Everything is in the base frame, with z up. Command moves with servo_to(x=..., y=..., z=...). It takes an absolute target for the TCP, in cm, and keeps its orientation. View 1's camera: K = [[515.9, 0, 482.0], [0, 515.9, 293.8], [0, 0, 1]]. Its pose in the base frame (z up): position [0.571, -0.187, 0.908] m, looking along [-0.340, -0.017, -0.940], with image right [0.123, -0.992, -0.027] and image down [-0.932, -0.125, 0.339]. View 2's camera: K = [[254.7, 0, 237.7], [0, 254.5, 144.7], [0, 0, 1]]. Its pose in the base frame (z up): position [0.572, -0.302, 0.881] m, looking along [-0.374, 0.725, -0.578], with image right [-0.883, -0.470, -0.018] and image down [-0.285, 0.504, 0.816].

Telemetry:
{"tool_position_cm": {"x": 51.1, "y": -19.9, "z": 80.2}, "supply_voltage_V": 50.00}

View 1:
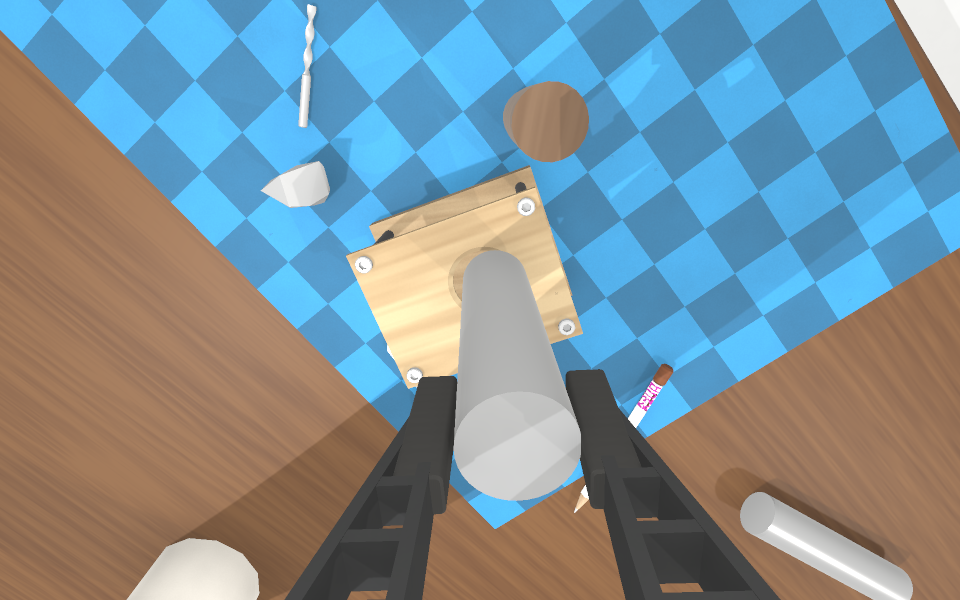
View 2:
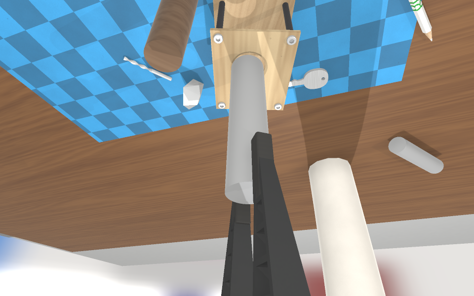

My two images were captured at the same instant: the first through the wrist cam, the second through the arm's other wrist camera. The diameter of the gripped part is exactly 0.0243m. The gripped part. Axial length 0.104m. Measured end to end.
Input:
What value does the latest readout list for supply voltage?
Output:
50.00 V
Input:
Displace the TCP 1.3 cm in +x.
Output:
servo_to(x=52.4, y=-19.9, z=80.2)
